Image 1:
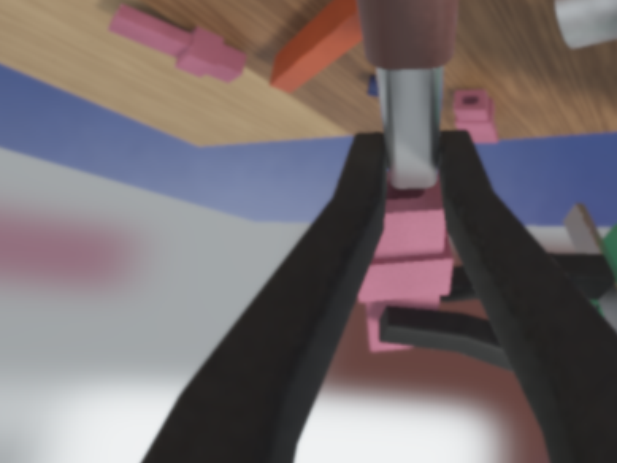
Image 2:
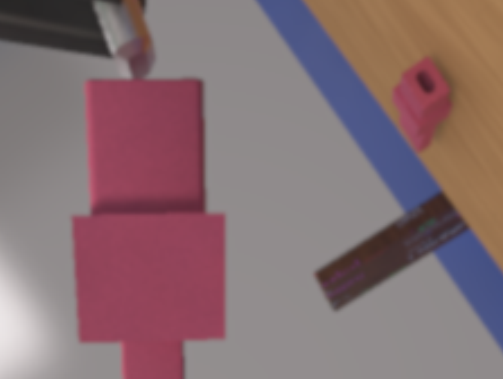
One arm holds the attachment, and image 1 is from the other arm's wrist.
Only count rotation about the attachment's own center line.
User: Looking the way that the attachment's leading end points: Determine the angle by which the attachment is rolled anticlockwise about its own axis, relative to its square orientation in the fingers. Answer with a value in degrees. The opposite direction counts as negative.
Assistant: 0.0
